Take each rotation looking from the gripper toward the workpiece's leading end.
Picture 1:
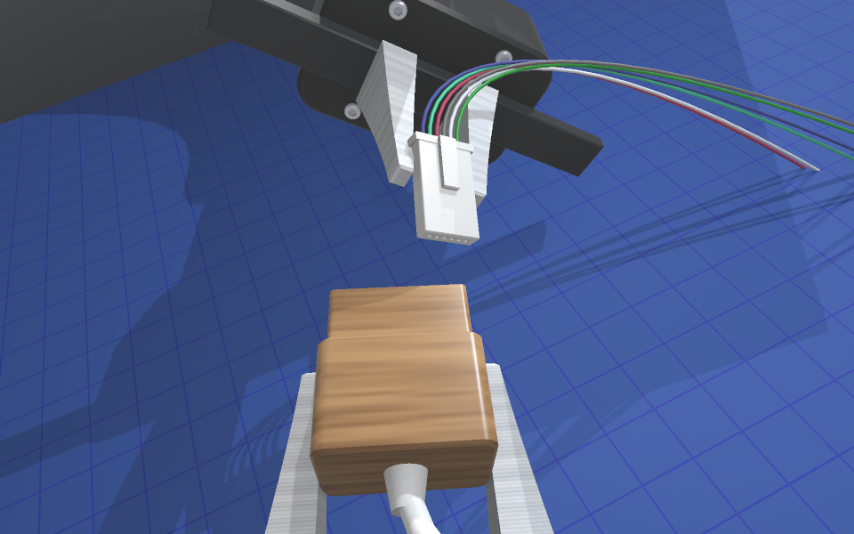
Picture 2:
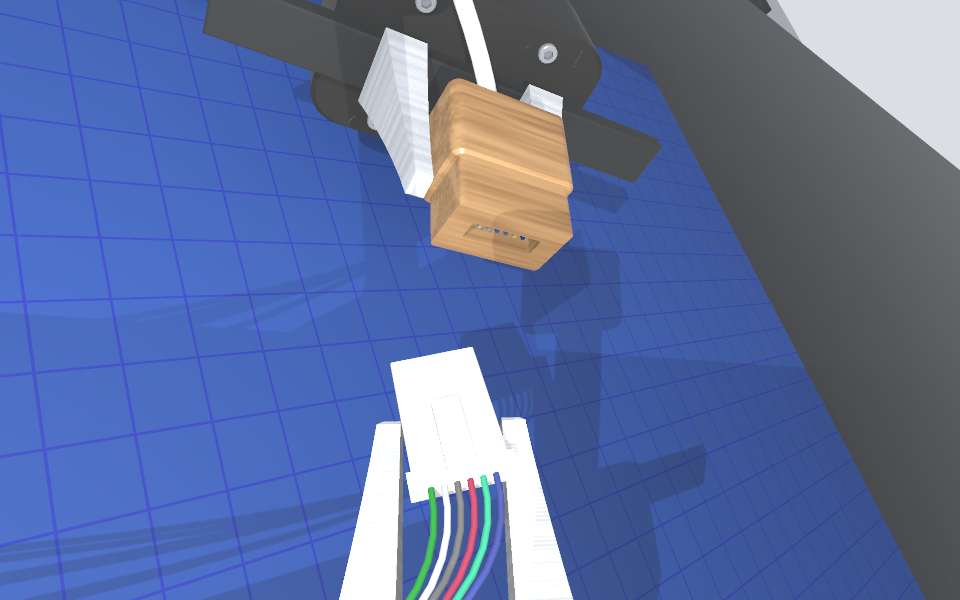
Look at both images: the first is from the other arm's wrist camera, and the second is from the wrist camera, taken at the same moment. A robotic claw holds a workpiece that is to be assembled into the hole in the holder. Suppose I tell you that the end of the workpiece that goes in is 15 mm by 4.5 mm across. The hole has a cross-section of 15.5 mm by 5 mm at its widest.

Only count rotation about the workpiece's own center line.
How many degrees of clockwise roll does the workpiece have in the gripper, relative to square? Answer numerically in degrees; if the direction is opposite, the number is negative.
-3
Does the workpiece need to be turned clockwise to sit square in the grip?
Yes
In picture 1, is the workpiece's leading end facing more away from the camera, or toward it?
Toward
